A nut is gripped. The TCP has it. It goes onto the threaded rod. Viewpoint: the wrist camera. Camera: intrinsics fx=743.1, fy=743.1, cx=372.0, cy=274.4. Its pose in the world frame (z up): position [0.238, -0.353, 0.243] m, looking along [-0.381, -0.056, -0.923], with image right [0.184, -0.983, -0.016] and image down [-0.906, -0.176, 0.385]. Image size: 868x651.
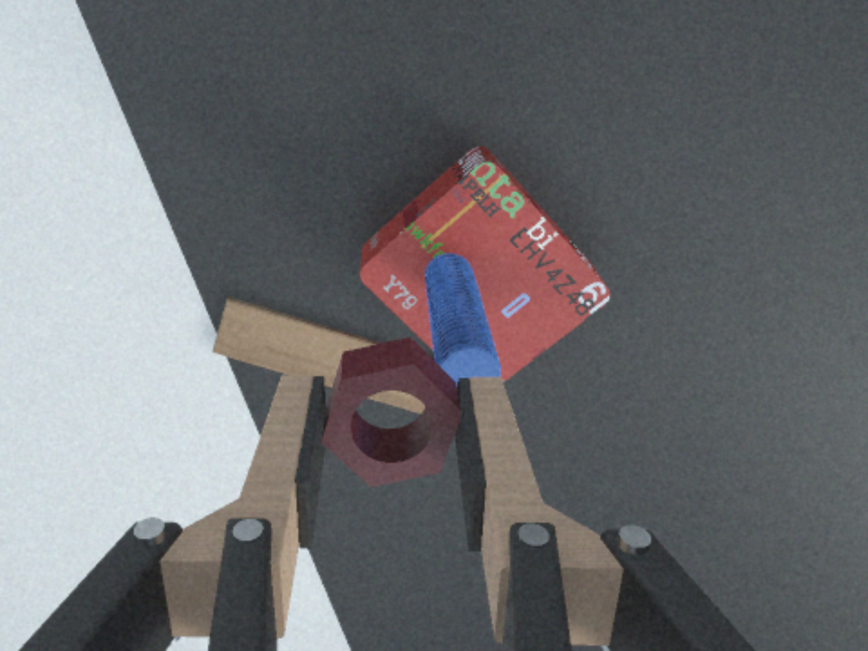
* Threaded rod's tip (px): (469, 375)
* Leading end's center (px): (390, 395)
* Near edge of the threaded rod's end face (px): (466, 349)
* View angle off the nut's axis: 28 deg
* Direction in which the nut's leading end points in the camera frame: [0.00, -0.33, 0.95]
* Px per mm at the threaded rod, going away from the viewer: 3.6
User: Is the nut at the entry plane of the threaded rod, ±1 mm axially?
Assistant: No
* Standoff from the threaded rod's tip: 16.6 mm
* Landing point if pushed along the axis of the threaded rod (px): (389, 358)
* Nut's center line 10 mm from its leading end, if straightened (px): (390, 421)
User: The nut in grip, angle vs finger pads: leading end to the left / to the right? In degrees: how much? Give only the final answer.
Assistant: Left, 2 deg
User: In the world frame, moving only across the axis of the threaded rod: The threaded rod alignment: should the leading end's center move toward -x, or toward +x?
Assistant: -x
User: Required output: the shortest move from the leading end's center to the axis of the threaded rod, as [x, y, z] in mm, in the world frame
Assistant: [-0.9, -19.9, 0.0]
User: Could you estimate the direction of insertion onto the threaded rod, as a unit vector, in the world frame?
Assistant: [0.00, 0.00, -1.00]
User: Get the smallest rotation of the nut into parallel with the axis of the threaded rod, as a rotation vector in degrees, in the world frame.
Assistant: [0, -4, 0]
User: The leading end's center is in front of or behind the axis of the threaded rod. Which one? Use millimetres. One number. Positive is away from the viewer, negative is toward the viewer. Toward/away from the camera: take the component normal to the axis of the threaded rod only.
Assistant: -6.9
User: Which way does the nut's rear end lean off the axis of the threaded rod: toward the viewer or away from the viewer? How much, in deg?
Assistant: Toward, 3 deg
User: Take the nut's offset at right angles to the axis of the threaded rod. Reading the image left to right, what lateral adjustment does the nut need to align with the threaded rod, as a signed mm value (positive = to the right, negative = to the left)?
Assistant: +18.7 mm
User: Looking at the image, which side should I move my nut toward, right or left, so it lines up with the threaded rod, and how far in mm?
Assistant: Right, 18.7 mm
